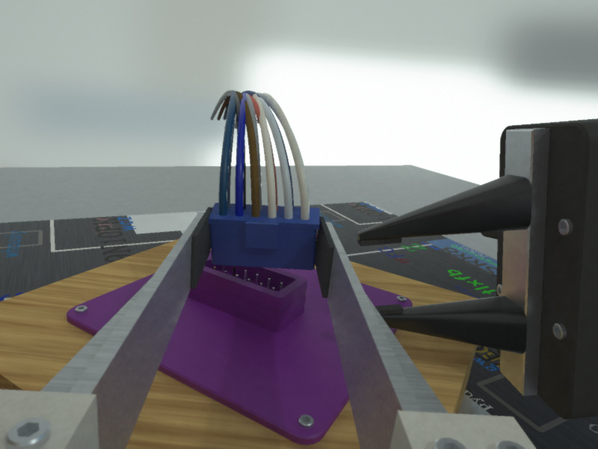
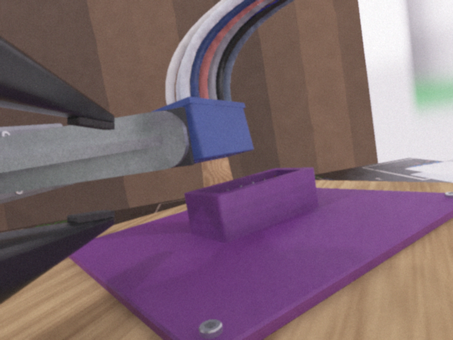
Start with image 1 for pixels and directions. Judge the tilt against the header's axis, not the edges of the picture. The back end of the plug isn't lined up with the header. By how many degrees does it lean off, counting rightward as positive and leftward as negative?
-4°
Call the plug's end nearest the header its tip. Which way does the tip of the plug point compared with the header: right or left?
Right
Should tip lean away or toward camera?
toward
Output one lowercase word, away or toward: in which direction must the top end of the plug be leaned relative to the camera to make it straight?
away
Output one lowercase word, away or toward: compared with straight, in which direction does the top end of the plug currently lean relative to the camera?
toward
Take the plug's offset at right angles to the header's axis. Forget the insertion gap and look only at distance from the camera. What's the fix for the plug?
Move it away from the camera.
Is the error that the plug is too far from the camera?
No
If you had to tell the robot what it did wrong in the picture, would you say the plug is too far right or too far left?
I'd say it's too far right.
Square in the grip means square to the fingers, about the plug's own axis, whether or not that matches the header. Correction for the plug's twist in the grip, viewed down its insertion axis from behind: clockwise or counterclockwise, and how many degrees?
Counterclockwise 5°
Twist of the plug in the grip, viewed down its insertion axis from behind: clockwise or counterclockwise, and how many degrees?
Clockwise 5°
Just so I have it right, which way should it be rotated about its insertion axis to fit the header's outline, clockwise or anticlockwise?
Clockwise
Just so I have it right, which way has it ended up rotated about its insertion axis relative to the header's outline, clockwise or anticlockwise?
Anticlockwise
